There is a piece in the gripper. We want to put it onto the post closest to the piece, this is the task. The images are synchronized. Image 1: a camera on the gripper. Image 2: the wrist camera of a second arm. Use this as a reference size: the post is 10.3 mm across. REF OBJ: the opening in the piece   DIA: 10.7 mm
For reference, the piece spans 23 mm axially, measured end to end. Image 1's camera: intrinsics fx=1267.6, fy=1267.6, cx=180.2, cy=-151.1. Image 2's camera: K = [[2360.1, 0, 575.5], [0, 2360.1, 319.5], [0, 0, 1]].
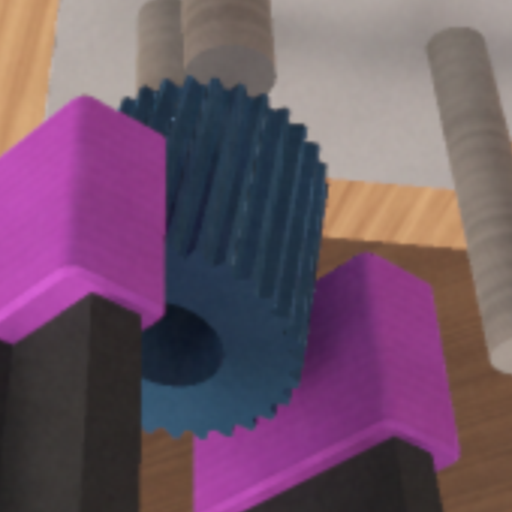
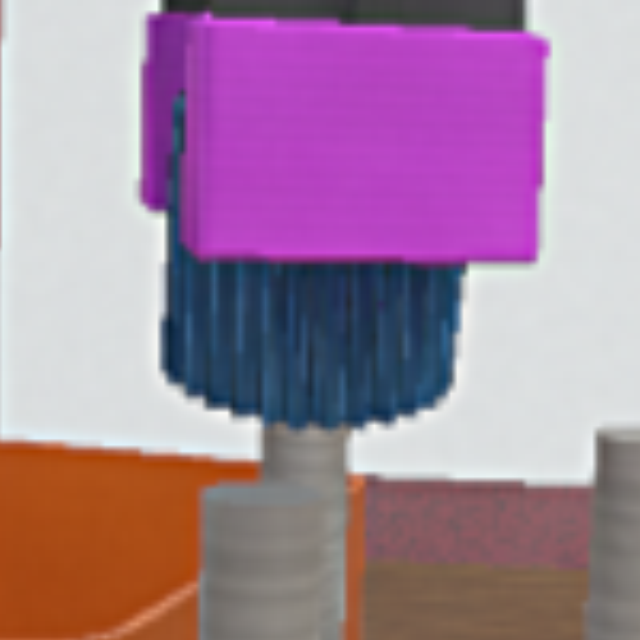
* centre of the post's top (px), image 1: (229, 77)
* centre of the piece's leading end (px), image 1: (210, 171)
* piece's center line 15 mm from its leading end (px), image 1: (182, 279)
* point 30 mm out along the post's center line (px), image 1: (240, 327)
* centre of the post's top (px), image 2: (263, 493)
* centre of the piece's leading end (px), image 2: (307, 368)
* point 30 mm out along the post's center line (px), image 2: (274, 138)
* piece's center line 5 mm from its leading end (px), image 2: (312, 314)
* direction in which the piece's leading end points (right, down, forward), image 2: [-0.12, 0.92, 0.38]
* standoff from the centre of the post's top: 11 mm
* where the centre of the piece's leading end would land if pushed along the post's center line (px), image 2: (303, 493)
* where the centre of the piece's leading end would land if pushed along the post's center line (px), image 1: (208, 92)
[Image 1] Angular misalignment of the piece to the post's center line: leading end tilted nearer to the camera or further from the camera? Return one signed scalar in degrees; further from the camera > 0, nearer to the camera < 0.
11
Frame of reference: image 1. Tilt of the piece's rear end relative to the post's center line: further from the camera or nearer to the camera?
nearer
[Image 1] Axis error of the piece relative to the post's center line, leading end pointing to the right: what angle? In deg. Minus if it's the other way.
11
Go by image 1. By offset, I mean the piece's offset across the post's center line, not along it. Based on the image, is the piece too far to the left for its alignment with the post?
Yes
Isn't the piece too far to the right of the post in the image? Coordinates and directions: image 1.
No
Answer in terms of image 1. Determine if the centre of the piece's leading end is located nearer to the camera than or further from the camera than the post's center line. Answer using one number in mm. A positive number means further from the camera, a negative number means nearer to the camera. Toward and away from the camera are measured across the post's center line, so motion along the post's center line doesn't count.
2
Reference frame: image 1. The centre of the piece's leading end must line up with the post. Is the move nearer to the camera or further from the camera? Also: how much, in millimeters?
2 mm nearer
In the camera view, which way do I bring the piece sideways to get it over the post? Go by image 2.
To the left
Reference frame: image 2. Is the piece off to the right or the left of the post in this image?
The right
